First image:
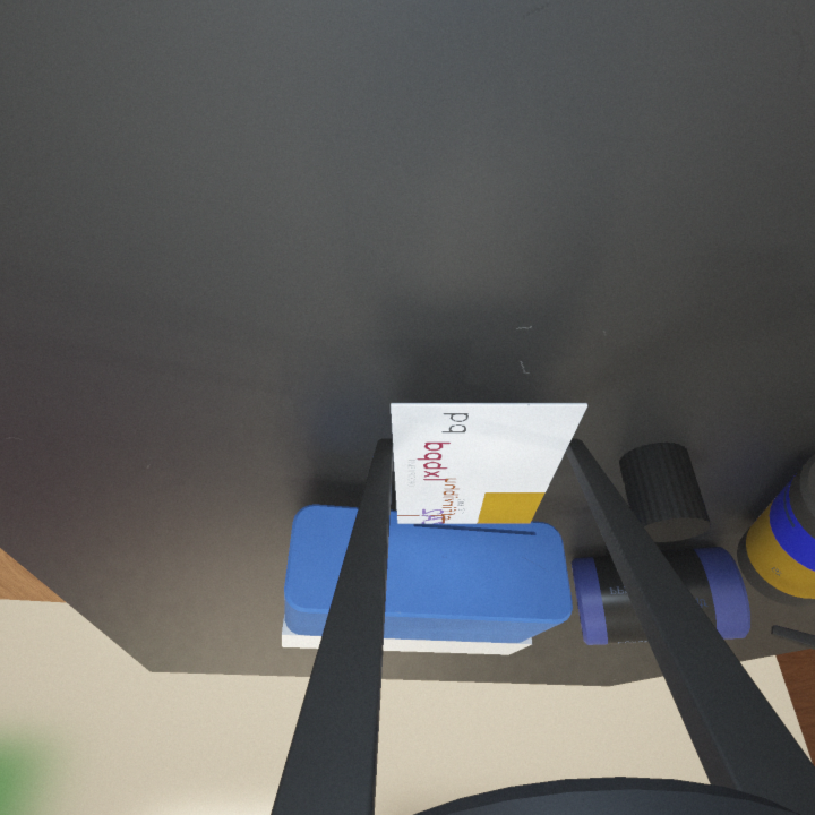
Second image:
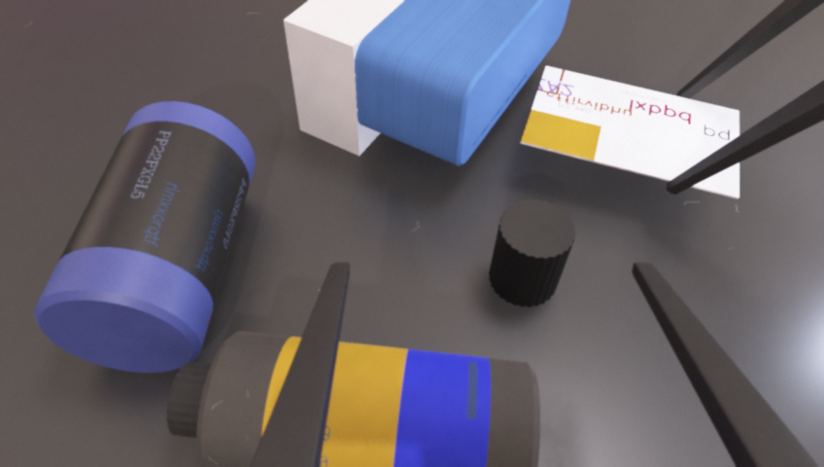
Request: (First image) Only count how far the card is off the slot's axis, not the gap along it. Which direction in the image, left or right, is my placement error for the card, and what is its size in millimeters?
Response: Left, 8.8 mm

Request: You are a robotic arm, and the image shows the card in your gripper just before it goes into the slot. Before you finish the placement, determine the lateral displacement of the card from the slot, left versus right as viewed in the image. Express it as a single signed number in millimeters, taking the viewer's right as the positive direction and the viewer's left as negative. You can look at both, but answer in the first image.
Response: -8.8 mm

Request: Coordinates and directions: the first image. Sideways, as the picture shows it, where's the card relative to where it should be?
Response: Too far left

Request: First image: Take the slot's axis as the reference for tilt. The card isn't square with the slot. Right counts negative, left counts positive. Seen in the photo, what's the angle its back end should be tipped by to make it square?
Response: -11°

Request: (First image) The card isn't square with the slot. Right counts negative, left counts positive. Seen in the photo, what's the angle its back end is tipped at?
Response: 11°

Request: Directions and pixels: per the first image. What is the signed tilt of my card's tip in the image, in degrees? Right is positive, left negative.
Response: 11°

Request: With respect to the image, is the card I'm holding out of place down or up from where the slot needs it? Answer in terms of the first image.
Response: down

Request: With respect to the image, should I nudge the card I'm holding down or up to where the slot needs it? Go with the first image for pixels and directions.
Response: up

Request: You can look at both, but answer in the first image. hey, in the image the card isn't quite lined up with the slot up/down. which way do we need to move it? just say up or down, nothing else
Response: up
